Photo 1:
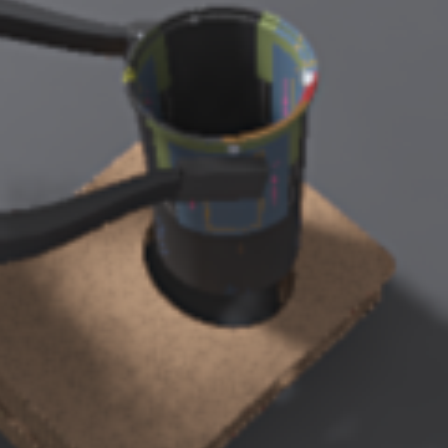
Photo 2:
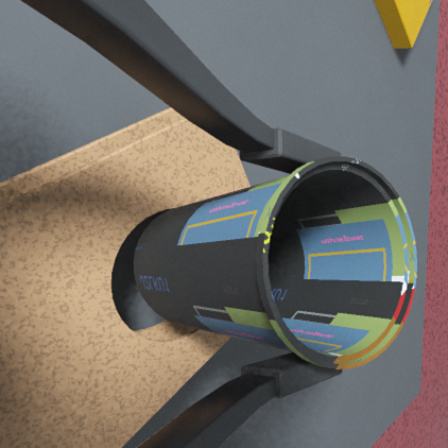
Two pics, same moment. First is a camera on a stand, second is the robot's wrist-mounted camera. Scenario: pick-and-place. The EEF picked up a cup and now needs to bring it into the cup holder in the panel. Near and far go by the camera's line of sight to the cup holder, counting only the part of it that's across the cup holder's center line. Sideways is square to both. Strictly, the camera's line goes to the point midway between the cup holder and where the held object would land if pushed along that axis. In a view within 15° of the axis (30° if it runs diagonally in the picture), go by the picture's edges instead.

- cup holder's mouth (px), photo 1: (218, 261)
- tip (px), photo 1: (228, 239)
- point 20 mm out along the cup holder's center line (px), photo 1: (236, 220)
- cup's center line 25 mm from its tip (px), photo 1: (225, 176)
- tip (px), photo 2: (200, 265)
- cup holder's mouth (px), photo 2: (179, 275)
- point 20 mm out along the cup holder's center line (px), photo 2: (230, 286)
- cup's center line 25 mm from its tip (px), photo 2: (249, 264)
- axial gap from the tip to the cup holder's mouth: 5 mm
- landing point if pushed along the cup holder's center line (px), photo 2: (188, 263)
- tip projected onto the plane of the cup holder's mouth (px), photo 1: (224, 249)

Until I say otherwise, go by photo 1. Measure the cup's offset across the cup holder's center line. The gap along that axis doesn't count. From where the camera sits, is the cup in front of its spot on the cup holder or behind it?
behind

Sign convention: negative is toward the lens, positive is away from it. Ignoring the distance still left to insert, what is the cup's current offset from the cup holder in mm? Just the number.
4

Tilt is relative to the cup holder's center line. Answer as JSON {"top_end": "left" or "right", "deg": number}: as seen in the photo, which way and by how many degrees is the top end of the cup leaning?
{"top_end": "left", "deg": 15.9}

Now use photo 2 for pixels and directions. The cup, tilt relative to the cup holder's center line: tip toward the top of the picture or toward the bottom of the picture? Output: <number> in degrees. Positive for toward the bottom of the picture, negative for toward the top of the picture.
6.3

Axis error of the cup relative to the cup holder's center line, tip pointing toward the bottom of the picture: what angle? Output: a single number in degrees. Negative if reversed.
6.3
